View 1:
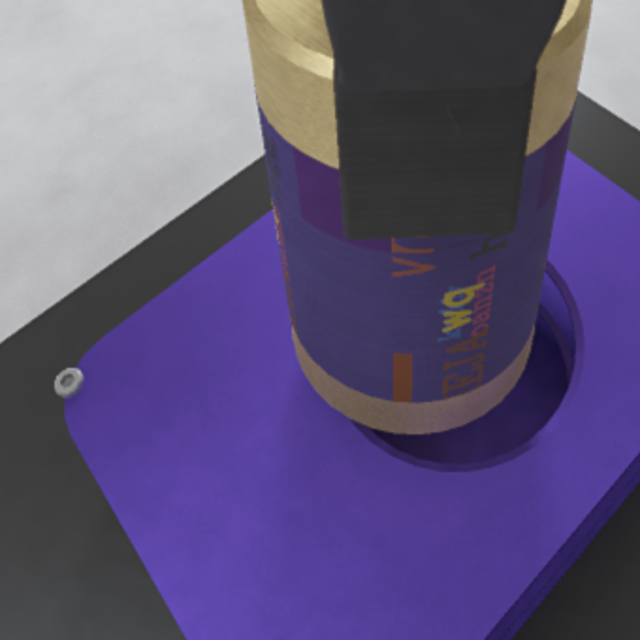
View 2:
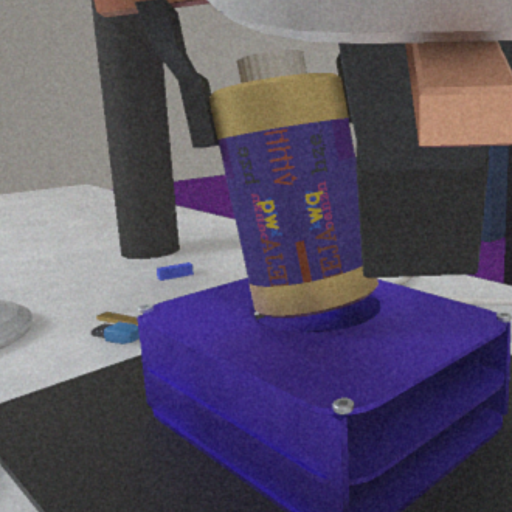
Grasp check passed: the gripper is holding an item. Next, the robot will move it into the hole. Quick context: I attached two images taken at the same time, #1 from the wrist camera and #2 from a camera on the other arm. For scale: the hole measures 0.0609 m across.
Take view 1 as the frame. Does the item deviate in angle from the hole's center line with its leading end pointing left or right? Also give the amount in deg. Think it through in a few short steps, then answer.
Leading end at [412, 321]
20 mm back along its center line: [412, 270]
If it were straight, that would be at [405, 282]
The difference has a component of 9.0 px right
At about 4.38 px/mm, that's 9.0 / 4.38 = 2.1 mm
Its back end leans asin(2.1 / 20) = 6° that way, so its leading end points left
Answer: left, 6°
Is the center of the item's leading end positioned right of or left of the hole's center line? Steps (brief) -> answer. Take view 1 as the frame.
Leading end at [412, 321], hole at [452, 332]
Gap along the axis ≈ 7.4 mm
Pushed straight in, it lands at [414, 334]
Its miss has a component of 38.3 px left
Scale that way ≈ 3.96 px/mm
Offset = 38.3 / 3.96 = 9.7 mm
Answer: left
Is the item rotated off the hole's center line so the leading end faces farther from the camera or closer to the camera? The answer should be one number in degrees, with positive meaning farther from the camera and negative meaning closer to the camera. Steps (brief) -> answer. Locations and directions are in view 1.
If it were straight, the item would be seen about 26° from end-on
It's seen about 34° from end-on
Its back end leans 34 - 26 = 8° farther from the camera, so its leading end points closer to the camera
Answer: -8
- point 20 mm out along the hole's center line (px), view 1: [449, 295]
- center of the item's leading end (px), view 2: [318, 297]
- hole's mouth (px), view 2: [318, 305]
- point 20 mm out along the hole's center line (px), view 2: [317, 266]
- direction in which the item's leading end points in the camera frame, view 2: [0.17, 0.97, 0.16]
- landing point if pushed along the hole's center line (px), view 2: [318, 312]
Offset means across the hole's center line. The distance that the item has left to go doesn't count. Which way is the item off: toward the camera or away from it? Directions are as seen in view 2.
Toward the camera, 9.7 mm.
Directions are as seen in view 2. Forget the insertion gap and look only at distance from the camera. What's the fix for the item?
Move it away from the camera.
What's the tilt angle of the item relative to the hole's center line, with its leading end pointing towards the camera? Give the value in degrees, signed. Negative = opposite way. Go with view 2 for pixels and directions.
5
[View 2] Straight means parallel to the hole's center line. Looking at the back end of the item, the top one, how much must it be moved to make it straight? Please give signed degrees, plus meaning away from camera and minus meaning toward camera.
-5°
